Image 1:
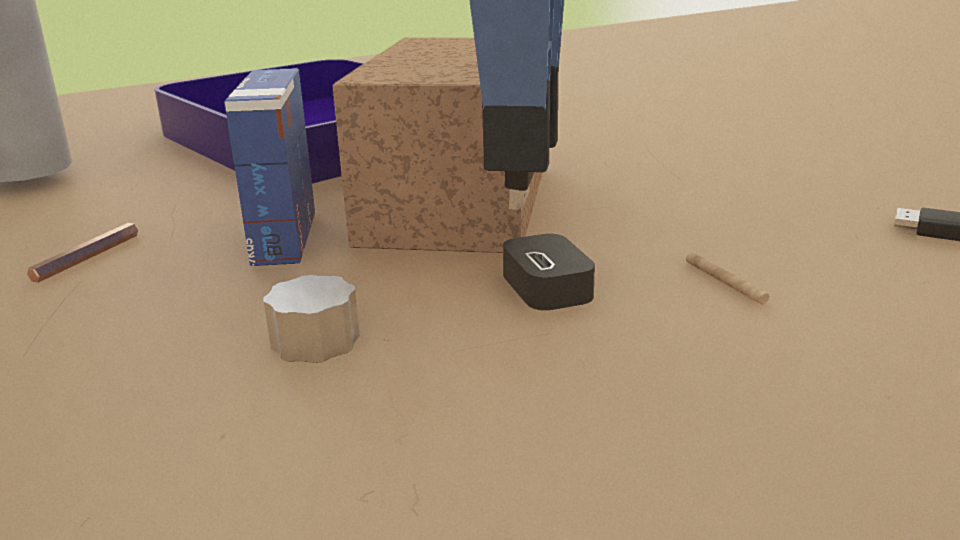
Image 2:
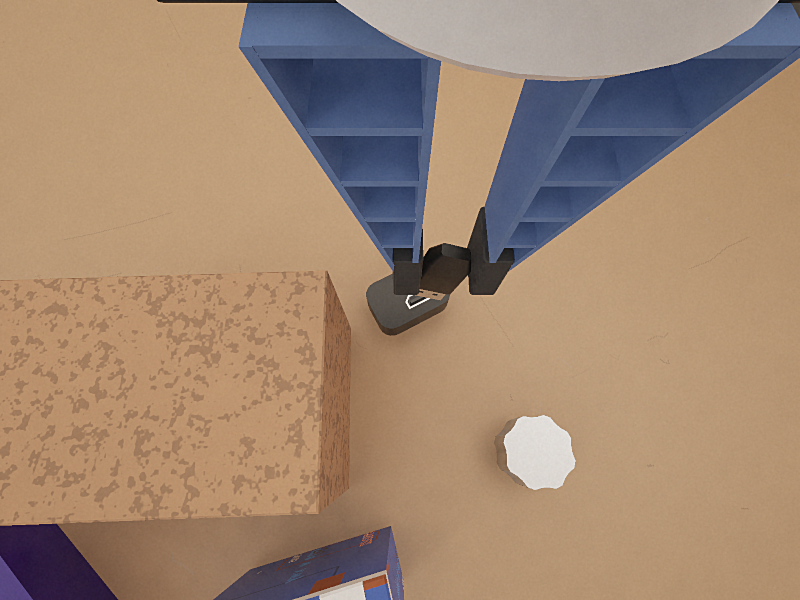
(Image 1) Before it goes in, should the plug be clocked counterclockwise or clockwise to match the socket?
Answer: counterclockwise

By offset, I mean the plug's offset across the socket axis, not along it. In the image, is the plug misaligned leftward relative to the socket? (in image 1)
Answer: Yes

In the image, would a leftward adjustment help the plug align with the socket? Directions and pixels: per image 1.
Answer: No

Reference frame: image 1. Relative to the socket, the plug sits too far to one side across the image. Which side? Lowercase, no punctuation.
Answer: left

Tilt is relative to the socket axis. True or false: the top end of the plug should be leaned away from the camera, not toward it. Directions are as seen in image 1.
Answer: True
